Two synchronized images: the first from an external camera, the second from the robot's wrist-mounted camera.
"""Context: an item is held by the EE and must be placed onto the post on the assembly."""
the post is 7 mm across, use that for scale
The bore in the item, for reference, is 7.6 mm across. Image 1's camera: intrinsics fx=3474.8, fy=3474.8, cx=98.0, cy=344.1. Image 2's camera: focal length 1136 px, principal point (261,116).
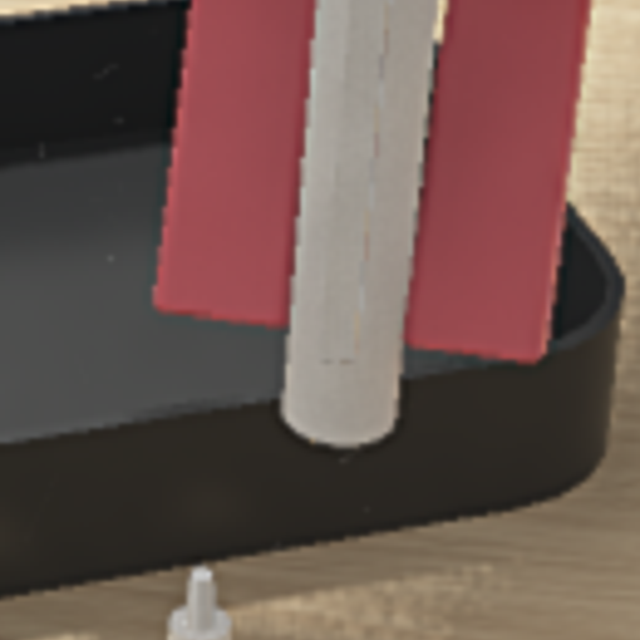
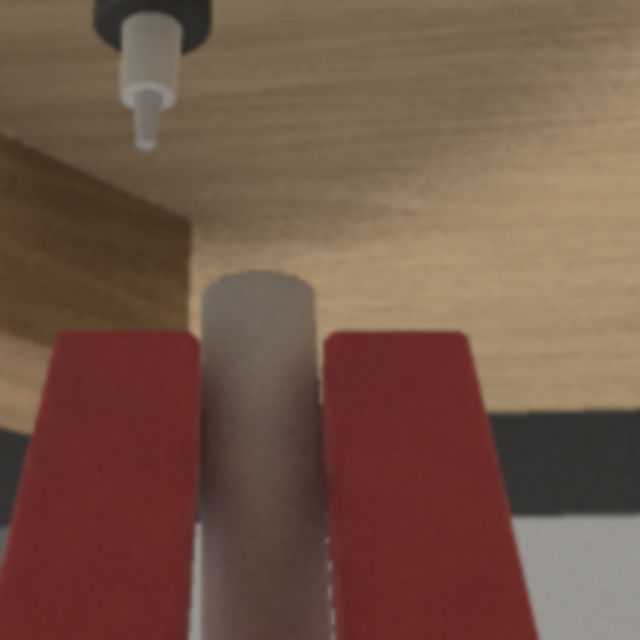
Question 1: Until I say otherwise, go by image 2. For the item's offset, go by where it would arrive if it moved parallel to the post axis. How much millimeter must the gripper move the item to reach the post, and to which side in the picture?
12.4 mm to the left
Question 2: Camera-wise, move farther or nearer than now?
Farther
